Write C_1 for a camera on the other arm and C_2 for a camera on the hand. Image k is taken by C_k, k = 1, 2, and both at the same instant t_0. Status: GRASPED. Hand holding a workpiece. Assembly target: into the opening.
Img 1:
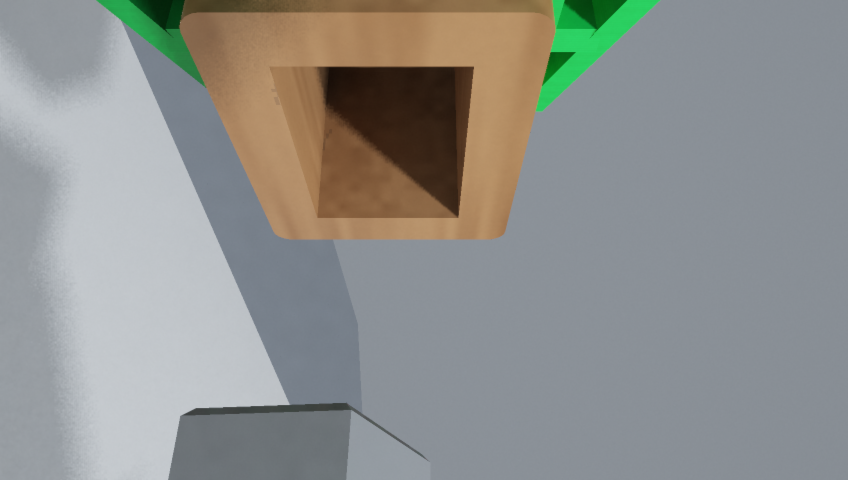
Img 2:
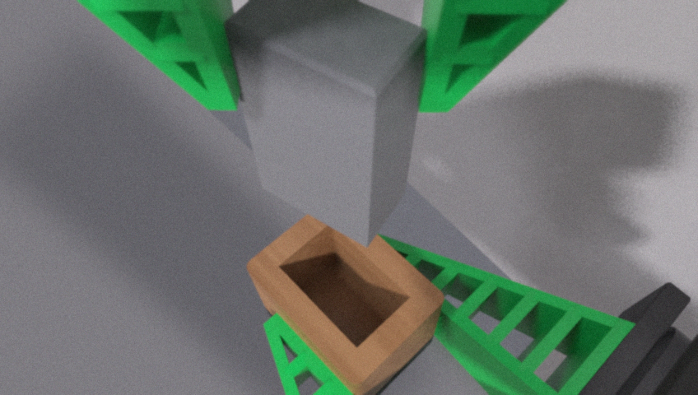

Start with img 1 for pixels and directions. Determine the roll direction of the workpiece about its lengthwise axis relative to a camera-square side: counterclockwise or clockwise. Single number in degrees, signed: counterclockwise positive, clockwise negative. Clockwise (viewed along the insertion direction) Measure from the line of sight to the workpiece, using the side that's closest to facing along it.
22.9
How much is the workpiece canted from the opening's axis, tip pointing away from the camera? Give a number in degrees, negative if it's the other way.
1.6
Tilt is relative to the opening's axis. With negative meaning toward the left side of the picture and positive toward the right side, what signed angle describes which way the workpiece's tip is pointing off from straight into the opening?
+1.6°
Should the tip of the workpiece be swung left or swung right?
It should be swung left.
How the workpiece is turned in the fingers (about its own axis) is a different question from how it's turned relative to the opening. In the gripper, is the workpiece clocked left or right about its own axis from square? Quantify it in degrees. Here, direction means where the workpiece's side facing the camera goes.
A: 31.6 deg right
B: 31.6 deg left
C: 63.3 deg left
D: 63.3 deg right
A
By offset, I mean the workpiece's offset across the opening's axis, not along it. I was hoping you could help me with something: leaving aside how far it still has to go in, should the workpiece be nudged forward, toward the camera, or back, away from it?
forward
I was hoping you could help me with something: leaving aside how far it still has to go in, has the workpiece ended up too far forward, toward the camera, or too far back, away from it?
back
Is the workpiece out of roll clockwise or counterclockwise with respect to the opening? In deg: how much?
counterclockwise, 14.3 deg
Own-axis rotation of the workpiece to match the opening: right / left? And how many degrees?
right, 14.3 deg
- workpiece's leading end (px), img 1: (324, 434)
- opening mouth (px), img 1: (381, 156)
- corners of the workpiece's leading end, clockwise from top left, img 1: (195, 408), (346, 402), (422, 454), (309, 456)
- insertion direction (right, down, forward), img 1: [0.00, -0.90, 0.43]
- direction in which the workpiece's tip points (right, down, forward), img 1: [0.02, -0.89, 0.46]
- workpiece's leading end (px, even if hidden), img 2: (333, 193)
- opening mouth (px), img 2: (342, 281)
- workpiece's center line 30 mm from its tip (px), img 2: (327, 76)
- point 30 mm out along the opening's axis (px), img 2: (333, 210)
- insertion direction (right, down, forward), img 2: [0.04, 0.53, 0.85]
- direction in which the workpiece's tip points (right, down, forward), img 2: [0.00, 0.53, 0.85]
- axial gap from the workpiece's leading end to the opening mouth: 24.4 mm
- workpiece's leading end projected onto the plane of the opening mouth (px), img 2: (340, 251)
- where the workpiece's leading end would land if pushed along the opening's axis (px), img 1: (340, 185)
